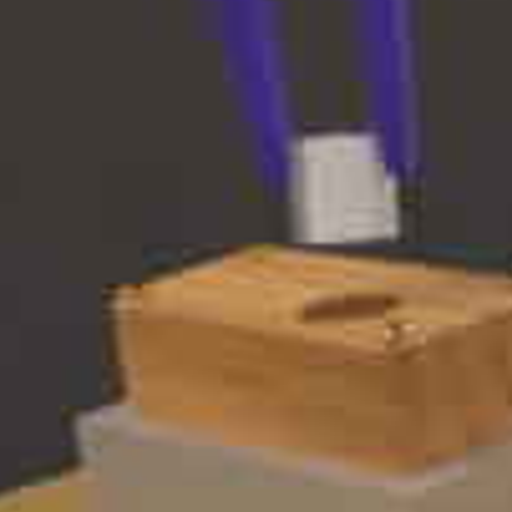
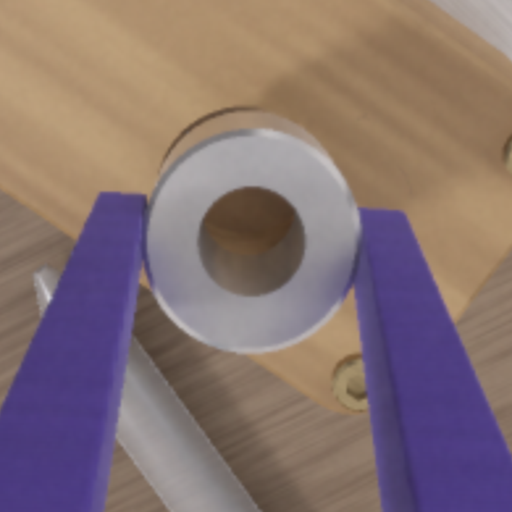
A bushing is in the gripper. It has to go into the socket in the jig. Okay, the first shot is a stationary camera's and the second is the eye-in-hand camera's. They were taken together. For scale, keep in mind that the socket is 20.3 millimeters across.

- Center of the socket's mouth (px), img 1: (350, 307)
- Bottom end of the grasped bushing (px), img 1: (346, 239)
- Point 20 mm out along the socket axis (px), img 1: (335, 205)
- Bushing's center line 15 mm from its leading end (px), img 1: (339, 161)
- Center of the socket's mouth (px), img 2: (244, 192)
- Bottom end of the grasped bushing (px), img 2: (248, 207)
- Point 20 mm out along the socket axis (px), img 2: (245, 261)
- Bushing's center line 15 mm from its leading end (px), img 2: (250, 232)
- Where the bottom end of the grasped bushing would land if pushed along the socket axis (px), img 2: (247, 168)
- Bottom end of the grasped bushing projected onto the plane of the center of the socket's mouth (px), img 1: (354, 303)
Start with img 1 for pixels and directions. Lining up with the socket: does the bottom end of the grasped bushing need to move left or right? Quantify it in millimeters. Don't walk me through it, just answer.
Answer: Left, 1 mm
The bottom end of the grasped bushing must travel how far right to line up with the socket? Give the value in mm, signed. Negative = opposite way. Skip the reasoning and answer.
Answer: -1
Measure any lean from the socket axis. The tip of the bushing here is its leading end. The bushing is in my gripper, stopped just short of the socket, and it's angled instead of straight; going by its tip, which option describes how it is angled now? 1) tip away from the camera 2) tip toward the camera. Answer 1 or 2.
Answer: 2
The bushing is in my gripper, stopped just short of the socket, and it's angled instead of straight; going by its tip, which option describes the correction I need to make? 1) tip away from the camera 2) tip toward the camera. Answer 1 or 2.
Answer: 1
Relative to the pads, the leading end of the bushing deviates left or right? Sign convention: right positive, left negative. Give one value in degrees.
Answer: 0
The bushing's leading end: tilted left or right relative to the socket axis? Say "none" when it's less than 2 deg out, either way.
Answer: Left
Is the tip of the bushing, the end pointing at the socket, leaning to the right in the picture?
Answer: No
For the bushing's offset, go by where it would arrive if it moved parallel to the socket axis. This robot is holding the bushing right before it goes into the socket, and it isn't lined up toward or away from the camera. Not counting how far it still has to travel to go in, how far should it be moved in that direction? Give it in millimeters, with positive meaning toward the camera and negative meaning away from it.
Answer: +3 mm
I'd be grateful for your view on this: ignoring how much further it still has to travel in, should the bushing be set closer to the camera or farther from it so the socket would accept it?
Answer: closer
